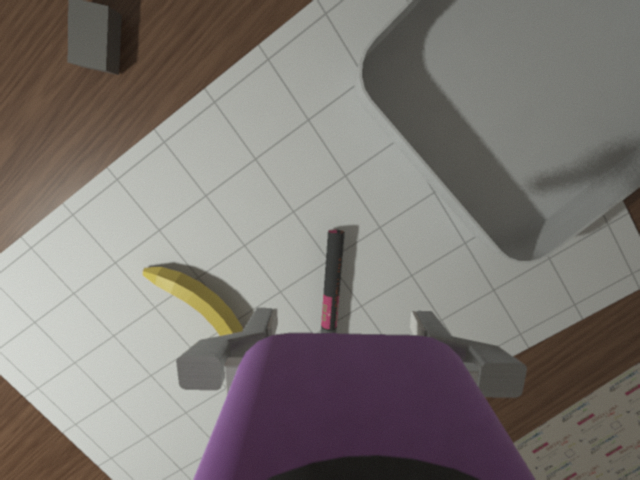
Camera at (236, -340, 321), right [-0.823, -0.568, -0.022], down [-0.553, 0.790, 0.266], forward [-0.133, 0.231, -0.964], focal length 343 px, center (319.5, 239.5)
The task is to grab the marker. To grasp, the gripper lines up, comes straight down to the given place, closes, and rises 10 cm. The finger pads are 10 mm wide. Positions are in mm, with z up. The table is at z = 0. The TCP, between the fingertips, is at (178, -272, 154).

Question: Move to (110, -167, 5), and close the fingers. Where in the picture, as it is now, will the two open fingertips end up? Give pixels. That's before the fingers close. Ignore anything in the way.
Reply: (298, 355) and (366, 356)

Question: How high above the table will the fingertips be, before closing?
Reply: 5 mm

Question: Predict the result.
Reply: It's held firmly, and lifts cleanly.

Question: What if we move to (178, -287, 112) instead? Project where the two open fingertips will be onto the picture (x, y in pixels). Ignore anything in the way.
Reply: (299, 267) and (409, 269)

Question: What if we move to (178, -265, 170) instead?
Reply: (266, 341) and (409, 344)

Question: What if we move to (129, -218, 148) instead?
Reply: (299, 419) and (416, 422)

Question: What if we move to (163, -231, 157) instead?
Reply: (259, 385) and (385, 388)
